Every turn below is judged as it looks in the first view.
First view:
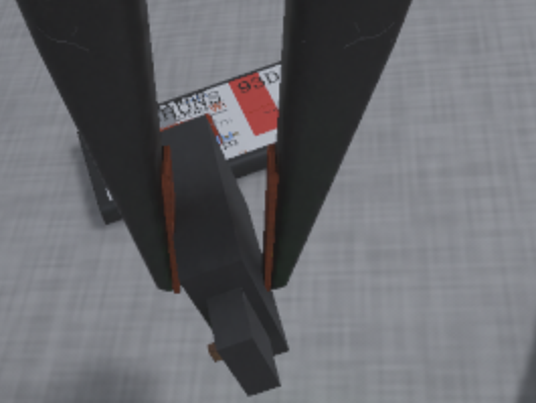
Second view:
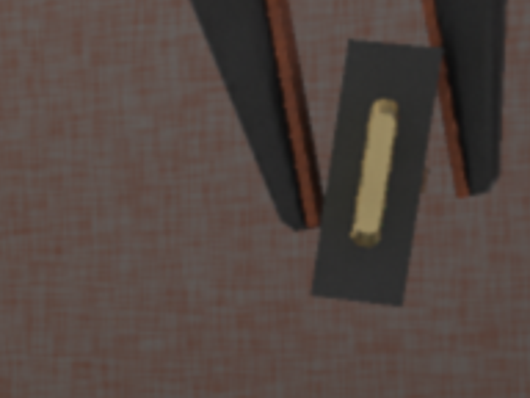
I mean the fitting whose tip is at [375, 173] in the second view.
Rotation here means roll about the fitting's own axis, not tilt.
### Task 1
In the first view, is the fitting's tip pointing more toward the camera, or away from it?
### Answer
away
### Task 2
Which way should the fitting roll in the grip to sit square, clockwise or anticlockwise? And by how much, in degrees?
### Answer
18.6° clockwise
